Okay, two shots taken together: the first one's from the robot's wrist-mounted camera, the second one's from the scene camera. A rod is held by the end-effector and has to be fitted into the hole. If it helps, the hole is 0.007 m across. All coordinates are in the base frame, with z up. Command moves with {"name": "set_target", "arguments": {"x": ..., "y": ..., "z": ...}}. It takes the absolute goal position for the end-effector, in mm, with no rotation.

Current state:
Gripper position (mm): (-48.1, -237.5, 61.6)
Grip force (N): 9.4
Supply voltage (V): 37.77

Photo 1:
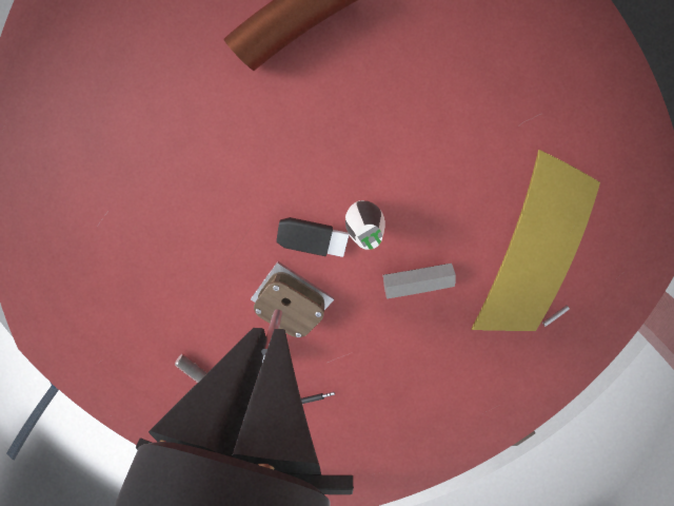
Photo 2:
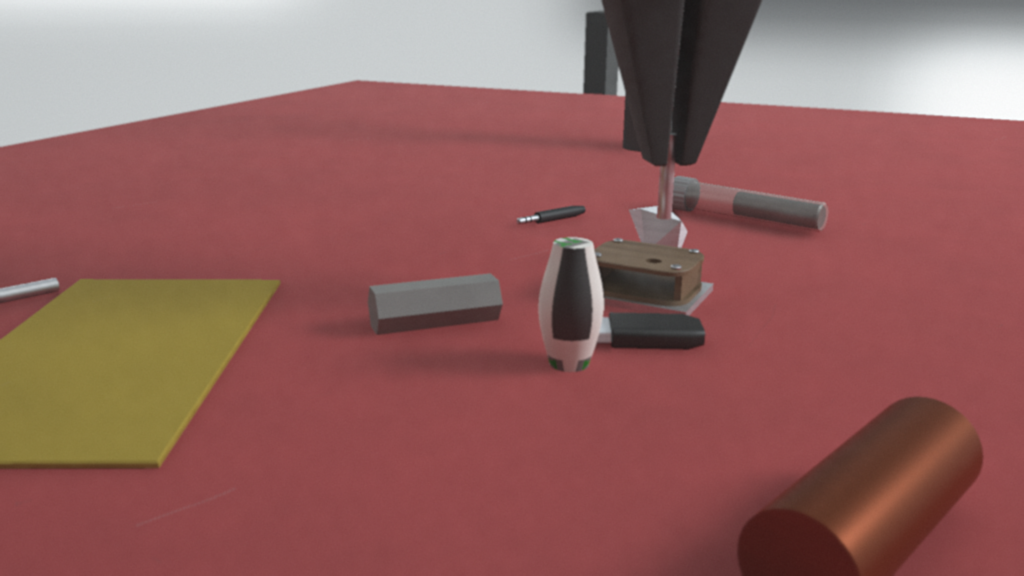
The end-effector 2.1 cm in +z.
{"name": "set_target", "arguments": {"x": -48.1, "y": -237.5, "z": 82.6}}
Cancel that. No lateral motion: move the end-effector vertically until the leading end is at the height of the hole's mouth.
{"name": "set_target", "arguments": {"x": -48.1, "y": -237.5, "z": 41.2}}
